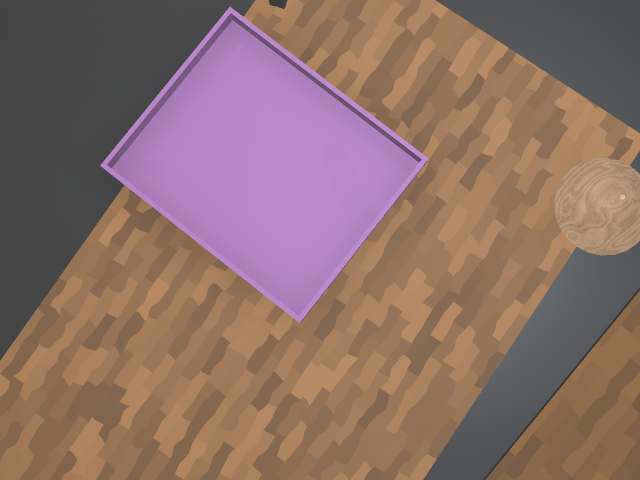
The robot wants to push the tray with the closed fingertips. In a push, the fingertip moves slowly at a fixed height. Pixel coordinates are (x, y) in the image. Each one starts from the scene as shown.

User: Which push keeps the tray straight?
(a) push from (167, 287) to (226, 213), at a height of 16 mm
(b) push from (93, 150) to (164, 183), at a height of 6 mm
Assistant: (a)

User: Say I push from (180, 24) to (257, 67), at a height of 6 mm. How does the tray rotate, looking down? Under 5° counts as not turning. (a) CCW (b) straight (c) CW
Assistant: c

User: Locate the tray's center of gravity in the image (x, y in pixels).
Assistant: (265, 165)

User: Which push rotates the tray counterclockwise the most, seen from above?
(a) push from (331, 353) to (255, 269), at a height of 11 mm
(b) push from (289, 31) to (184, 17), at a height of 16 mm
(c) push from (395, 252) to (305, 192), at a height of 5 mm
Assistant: (b)

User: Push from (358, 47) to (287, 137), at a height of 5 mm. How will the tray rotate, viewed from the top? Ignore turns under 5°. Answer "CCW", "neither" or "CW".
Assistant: neither

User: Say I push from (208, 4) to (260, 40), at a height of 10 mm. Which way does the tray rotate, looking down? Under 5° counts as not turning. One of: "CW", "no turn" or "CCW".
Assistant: CW

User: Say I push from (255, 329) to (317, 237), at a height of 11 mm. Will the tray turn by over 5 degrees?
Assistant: Yes

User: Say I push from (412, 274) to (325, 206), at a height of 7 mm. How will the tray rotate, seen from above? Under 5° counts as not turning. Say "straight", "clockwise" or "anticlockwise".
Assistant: straight

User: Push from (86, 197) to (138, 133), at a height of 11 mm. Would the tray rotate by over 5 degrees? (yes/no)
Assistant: yes

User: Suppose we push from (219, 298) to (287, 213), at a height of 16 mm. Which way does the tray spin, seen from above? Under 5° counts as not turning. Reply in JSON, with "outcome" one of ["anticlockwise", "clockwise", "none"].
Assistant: {"outcome": "anticlockwise"}
